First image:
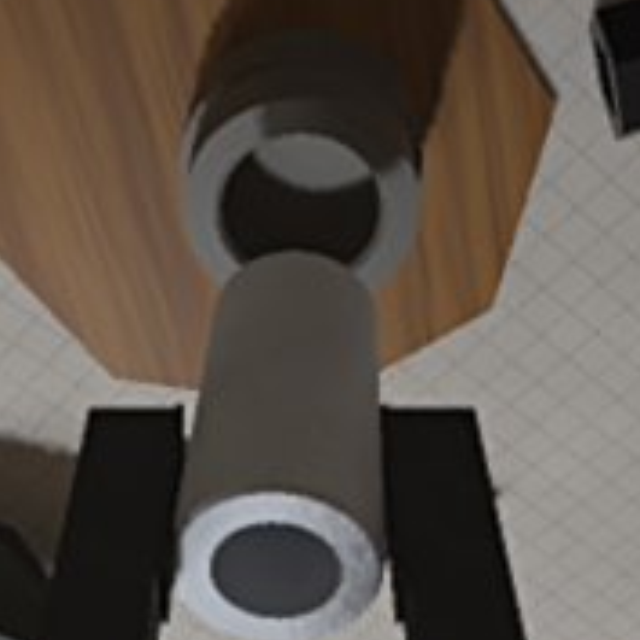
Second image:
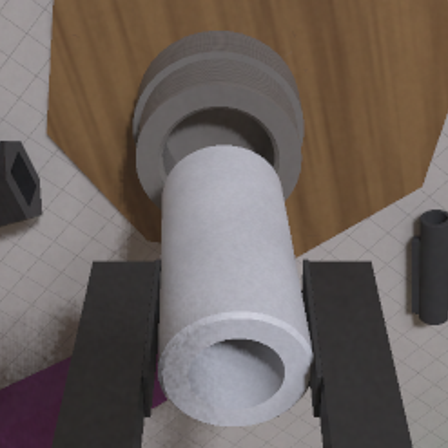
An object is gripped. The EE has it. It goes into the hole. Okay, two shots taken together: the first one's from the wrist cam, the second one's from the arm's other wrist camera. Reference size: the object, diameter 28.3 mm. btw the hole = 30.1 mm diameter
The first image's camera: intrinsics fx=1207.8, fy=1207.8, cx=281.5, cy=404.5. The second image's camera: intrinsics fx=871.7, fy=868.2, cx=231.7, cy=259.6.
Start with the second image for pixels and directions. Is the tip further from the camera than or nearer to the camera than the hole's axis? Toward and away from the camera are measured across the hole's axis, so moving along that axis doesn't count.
nearer

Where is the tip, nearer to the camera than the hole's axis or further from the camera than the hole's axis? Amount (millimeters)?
6.5 mm nearer

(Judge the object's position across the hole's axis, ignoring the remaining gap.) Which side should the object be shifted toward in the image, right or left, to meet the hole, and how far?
Left, 0.9 mm

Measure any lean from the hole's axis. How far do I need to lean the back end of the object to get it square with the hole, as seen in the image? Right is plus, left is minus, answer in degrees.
-2°

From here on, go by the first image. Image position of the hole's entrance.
(301, 212)

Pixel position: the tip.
(295, 324)

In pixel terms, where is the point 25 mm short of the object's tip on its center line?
(288, 410)

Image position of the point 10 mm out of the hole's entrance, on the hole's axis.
(301, 237)

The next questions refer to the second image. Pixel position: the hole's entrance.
(218, 161)

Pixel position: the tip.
(222, 198)

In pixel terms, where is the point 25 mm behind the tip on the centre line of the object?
(227, 259)

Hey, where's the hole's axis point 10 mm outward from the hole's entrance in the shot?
(218, 180)

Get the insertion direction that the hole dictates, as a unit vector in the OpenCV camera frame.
[-0.02, -0.58, 0.81]

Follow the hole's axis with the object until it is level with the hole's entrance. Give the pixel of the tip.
(221, 140)

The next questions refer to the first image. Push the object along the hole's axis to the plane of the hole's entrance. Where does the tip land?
(296, 243)

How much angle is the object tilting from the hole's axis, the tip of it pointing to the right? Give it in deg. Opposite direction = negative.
+2
